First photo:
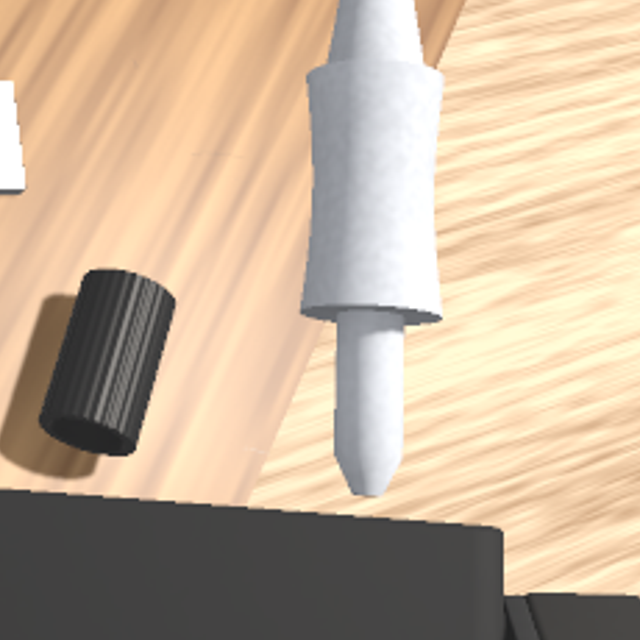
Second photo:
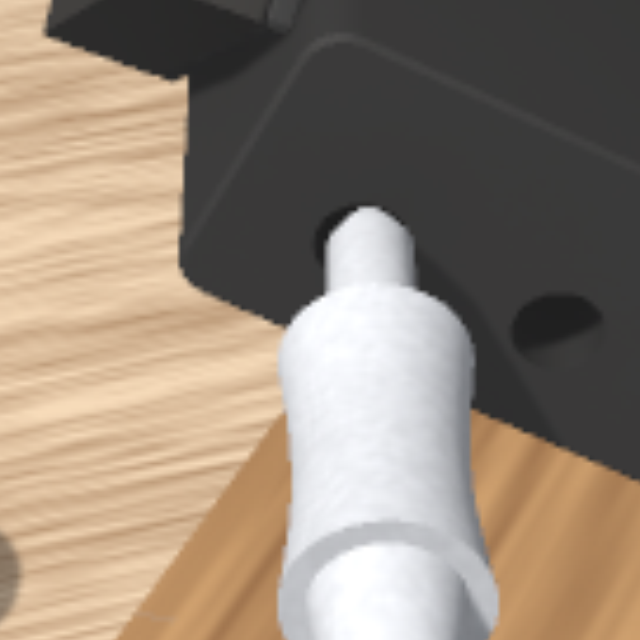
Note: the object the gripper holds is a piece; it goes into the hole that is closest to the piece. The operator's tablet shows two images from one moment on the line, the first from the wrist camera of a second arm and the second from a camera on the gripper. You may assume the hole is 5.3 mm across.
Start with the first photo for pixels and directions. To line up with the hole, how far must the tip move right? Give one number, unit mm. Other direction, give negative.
-1.3
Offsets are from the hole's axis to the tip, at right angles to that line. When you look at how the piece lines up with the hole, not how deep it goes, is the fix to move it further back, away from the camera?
Yes
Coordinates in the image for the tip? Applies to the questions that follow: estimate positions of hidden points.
[367, 495]
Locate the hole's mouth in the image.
[347, 519]
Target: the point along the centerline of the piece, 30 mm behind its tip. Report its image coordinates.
[374, 77]
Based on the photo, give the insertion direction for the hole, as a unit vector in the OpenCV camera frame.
[-0.08, 0.96, -0.26]
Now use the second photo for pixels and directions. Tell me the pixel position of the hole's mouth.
[361, 244]
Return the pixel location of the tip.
[368, 221]
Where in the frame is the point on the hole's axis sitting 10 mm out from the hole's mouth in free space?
[365, 355]
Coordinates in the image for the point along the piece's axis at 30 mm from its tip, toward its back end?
[387, 608]
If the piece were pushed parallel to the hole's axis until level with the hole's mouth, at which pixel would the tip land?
[368, 204]
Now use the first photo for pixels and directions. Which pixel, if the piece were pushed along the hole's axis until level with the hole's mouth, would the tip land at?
[366, 520]
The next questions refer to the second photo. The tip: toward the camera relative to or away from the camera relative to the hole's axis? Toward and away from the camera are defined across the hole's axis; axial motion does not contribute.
Toward
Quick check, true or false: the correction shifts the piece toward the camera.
False
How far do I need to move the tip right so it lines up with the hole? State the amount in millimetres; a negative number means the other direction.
-0.5
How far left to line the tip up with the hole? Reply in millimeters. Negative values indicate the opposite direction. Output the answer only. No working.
0.5
